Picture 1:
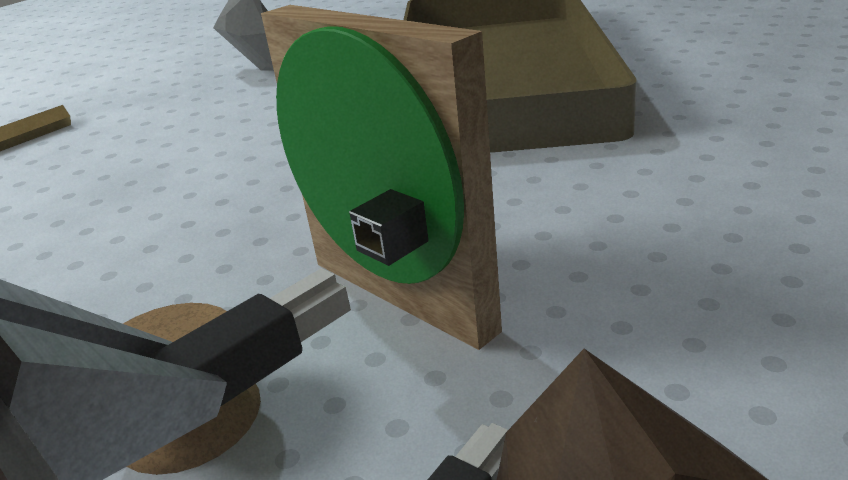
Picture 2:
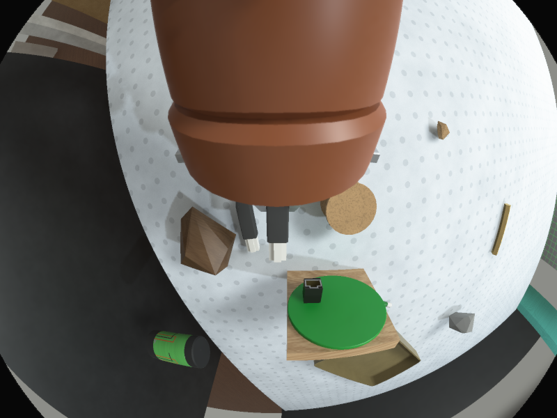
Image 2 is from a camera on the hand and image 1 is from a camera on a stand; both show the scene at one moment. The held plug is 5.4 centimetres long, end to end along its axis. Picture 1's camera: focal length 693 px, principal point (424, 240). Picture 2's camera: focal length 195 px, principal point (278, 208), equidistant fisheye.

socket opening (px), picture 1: (368, 238)
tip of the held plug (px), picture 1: (333, 290)
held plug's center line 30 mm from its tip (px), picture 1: (223, 357)
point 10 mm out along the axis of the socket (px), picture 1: (342, 253)
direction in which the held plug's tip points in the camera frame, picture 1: [0.70, -0.43, 0.57]
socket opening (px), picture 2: (313, 283)
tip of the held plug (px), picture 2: (277, 258)
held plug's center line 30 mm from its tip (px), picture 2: (277, 217)
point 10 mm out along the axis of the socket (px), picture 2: (314, 273)
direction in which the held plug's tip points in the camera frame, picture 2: [0.00, 0.95, 0.32]
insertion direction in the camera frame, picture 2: [0.00, 0.95, 0.32]
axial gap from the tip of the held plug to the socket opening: 33.9 mm
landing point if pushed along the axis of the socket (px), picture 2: (277, 293)
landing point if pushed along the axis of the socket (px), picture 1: (433, 229)

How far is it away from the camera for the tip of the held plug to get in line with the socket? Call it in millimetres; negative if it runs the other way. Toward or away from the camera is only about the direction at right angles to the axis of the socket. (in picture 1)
31.4

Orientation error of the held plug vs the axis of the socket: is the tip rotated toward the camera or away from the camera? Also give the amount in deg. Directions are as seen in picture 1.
0 degrees

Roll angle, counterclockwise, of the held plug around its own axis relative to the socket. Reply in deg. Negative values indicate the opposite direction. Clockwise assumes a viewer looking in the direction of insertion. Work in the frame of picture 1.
2

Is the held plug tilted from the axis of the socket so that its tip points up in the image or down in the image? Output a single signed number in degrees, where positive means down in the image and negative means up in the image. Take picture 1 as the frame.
0

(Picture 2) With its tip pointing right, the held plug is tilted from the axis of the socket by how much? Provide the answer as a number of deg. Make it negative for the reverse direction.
0

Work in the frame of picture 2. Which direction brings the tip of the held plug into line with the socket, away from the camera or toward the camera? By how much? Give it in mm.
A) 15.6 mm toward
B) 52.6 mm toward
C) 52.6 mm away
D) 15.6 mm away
D

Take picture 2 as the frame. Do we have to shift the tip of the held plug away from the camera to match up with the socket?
yes
